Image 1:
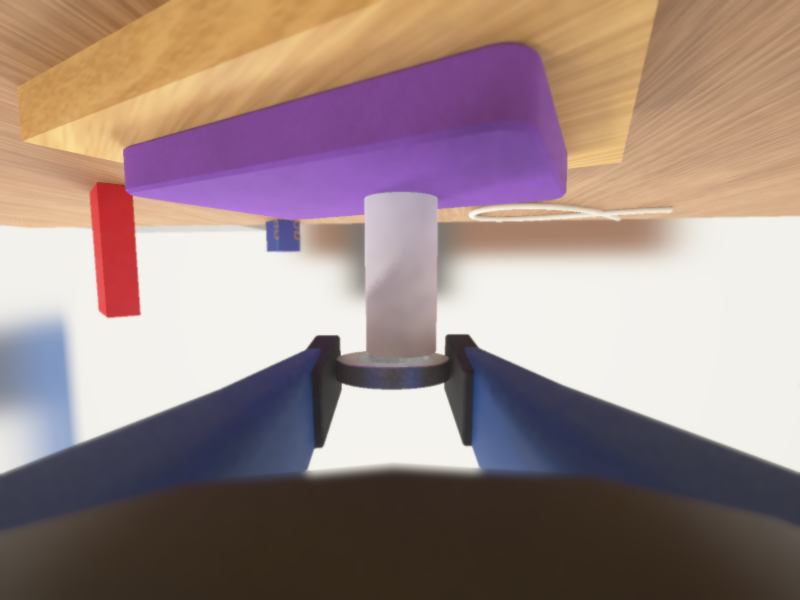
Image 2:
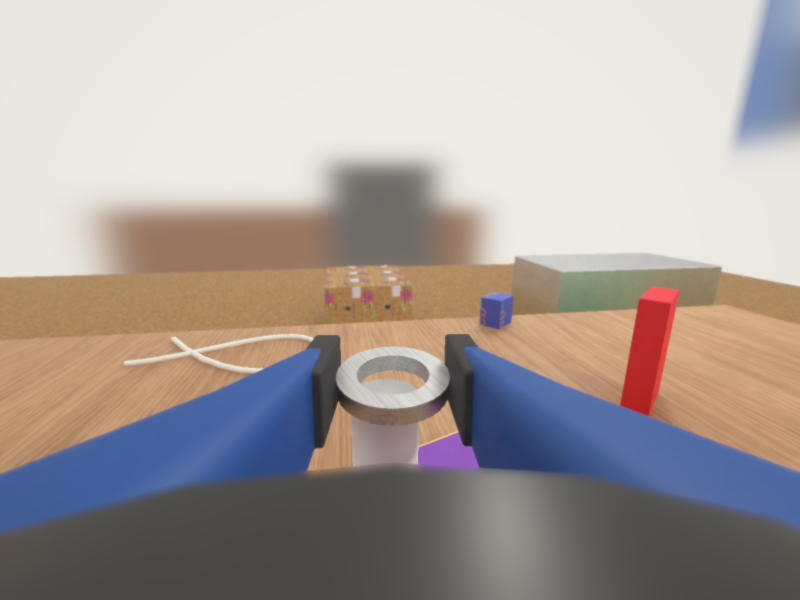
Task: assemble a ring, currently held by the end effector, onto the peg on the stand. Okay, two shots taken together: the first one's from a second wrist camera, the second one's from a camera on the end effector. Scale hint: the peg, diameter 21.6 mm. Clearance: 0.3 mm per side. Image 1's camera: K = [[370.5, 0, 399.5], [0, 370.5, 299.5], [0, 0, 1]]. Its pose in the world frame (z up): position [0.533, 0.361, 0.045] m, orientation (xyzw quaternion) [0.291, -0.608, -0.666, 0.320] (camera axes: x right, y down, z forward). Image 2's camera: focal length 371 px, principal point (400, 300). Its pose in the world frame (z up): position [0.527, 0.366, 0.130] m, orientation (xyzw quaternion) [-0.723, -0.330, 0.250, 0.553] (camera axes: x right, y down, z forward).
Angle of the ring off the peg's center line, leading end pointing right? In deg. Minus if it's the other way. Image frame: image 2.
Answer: 0
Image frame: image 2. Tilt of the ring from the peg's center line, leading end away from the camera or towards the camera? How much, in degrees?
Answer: 5° away
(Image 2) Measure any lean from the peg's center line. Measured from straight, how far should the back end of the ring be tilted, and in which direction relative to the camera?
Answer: 5°, away from the camera
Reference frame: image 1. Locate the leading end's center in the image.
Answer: (393, 357)
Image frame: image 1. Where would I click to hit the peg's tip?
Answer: (401, 349)
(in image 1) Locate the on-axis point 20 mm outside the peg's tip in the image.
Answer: (401, 412)
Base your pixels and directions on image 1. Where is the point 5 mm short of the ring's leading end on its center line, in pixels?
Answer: (393, 373)
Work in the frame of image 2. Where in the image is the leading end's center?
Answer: (393, 389)
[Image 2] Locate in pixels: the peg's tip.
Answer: (384, 394)
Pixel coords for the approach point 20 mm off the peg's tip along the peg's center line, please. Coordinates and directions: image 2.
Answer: (384, 334)
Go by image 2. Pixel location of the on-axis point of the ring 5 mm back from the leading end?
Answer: (393, 375)
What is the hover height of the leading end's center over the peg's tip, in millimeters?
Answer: 2
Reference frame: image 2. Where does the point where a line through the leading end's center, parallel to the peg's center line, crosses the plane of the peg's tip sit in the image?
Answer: (393, 395)
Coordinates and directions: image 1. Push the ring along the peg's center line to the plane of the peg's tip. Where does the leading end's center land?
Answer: (392, 350)
